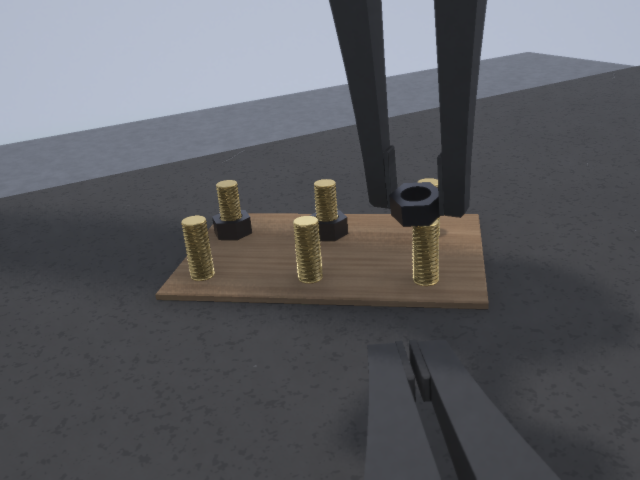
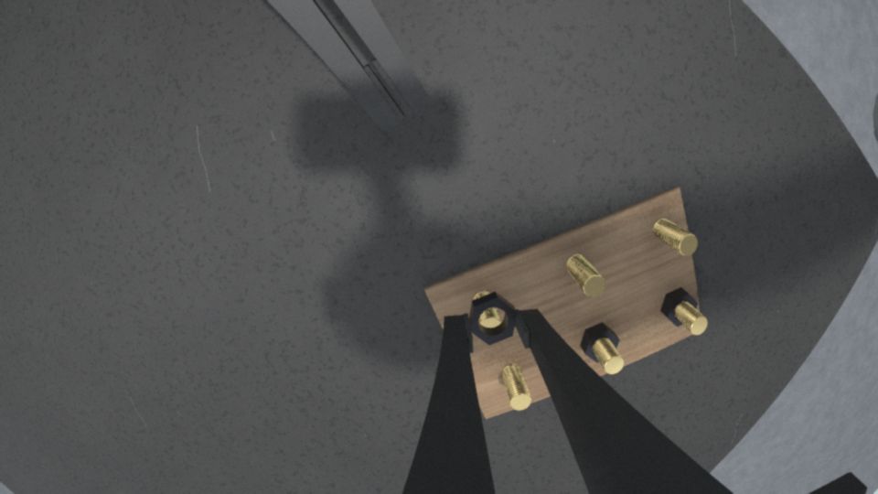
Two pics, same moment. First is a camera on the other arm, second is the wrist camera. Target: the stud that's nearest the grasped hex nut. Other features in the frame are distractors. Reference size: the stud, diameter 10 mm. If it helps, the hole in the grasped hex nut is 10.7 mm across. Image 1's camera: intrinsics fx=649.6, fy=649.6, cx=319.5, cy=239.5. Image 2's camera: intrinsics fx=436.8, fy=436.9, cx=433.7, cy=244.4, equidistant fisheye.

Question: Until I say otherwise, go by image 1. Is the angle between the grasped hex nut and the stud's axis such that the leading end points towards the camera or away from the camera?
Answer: away

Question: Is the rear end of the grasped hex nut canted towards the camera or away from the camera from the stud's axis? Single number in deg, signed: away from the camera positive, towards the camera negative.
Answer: -9

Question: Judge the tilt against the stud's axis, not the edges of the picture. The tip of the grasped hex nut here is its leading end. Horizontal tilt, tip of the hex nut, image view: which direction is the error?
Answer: Right

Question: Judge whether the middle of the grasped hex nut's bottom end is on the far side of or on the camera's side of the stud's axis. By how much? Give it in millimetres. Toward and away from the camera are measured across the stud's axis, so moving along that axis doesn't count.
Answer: 9.0 mm to the camera's side

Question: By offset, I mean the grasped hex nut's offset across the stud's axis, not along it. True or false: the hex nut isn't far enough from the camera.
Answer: True
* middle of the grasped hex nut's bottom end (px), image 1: (417, 214)
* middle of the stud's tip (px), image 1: (425, 220)
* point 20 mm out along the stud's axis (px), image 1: (425, 169)
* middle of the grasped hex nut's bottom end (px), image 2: (490, 314)
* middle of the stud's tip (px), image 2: (490, 327)
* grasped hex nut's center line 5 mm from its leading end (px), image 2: (492, 318)
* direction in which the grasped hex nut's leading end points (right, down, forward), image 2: [0.01, -0.16, 0.99]
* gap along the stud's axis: 6.2 mm
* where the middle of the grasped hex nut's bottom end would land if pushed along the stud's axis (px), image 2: (488, 307)
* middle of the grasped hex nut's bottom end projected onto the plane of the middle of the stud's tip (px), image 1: (417, 230)

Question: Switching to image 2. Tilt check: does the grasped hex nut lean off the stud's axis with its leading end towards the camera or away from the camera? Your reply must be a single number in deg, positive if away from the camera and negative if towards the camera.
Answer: 10

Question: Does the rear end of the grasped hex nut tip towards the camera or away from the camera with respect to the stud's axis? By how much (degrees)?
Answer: 10 degrees towards
